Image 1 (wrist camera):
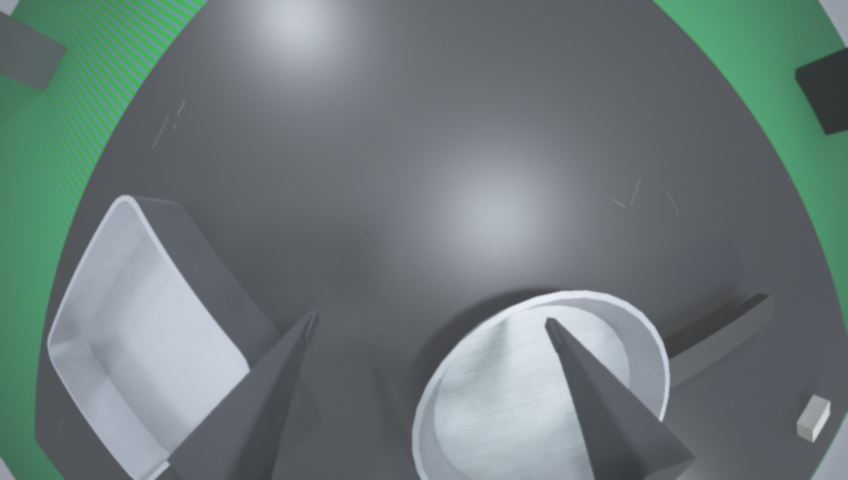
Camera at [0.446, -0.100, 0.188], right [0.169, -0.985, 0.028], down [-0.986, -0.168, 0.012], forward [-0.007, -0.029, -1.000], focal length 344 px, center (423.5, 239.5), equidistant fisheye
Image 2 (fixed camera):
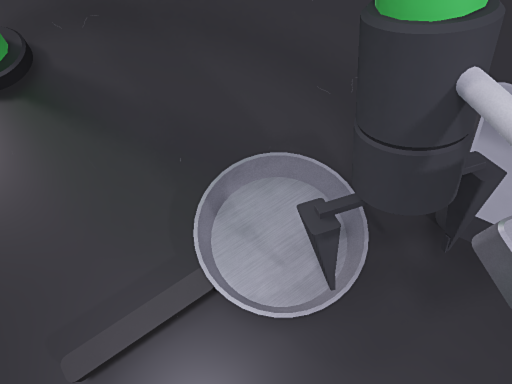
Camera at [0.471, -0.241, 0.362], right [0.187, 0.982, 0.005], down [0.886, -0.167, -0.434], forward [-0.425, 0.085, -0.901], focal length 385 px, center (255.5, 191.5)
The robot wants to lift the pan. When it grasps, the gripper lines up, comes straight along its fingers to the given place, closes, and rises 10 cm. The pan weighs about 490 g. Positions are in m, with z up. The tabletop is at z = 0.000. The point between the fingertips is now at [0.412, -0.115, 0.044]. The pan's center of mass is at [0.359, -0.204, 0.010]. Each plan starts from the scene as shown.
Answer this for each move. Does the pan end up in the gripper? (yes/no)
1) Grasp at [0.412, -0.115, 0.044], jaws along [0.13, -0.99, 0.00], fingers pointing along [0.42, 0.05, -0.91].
no
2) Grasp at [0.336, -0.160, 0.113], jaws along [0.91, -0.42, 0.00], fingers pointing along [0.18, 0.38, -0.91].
no
